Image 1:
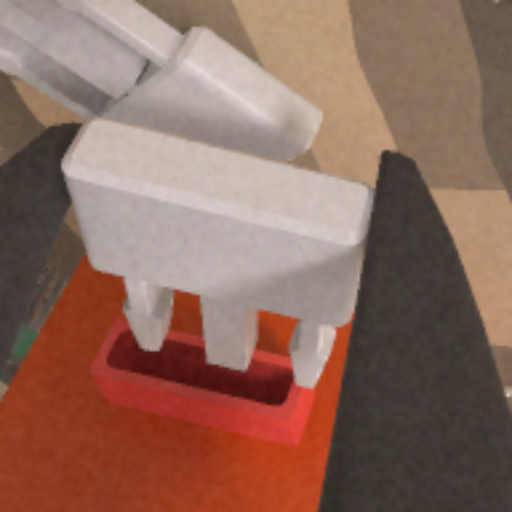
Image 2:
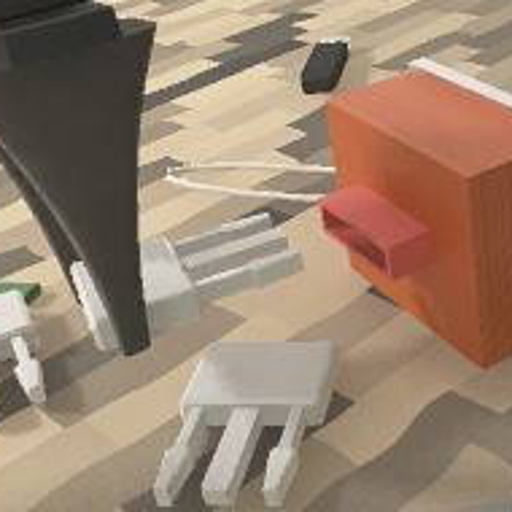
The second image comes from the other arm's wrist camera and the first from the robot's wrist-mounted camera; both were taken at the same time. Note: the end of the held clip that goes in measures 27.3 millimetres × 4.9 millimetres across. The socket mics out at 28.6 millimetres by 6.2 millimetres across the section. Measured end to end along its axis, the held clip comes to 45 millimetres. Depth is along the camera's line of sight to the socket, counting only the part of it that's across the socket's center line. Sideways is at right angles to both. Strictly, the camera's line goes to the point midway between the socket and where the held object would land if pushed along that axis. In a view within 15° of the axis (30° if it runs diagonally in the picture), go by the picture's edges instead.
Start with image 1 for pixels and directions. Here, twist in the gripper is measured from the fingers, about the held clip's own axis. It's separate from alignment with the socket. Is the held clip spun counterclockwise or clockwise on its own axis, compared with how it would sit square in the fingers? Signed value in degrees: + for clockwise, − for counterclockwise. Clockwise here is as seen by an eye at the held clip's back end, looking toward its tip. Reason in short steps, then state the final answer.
Across its tip, its midline runs from x=145, y=331 to x=318, y=372
Square in the fingers, that would run from x=142, y=340 to x=320, y=364
So it's rolled about 6° clockwise
So: 6
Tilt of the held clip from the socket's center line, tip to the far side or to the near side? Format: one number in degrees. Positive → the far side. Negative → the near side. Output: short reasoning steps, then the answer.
Tip at x=232, y=352
30 mm back along its center line: x=227, y=247
If it were straight, that would be at x=193, y=241
The difference has a component of 17.6 px to the near side
At about 7.38 px/mm, that's 17.6 / 7.38 = 2.4 mm
Its back end leans asin(2.4 / 30) = 5° that way, so its tip points to the far side
So: 5
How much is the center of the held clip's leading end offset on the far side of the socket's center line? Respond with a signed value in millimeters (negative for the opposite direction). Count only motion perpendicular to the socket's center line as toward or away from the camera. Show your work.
Image 1: tip at x=232, y=352, socket at x=200, y=367
Image 2: tip at x=284, y=240, socket at x=353, y=238
Let g be the gap along the axis, d the offset away from image 1's camera, and s the offset to the right in image 1
s ≈ 4.8 mm
In image 1 it looks -0.1 mm out along the axis: 0.44 g + 0.9 d - 0.03 s = -0.1
In image 2 it looks 14.6 mm out along the axis: 0.92 g - 0.06 d + 0.38 s = 14.6
Solving: g = 13.5 mm, d = -6.5 mm
So: -6.5
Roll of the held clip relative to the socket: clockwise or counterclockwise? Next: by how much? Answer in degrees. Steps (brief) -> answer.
Across its tip, its midline runs from x=145, y=331 to x=318, y=372
Matched to the socket, that would run from x=147, y=327 to x=317, y=376
So it's rolled about 3° counterclockwise
So: counterclockwise, 3 degrees
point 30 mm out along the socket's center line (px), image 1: x=159, y=270
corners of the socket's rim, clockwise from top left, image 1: x=121, y=328, x=297, y=369, x=283, y=408, x=102, y=365
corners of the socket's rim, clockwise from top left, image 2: x=321, y=205, x=384, y=250, x=387, y=274, x=325, y=227
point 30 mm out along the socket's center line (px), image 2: x=234, y=287
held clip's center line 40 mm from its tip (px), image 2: x=108, y=298
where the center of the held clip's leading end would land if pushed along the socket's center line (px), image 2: x=335, y=220
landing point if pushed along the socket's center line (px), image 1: x=246, y=389
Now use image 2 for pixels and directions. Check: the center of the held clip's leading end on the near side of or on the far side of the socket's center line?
far side
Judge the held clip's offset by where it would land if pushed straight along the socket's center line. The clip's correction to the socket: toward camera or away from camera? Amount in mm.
Toward camera, 5.8 mm.
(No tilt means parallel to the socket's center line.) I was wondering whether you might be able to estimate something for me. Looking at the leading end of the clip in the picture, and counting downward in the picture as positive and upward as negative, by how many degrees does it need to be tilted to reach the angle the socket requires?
-3°
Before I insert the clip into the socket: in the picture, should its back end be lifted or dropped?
Dropped
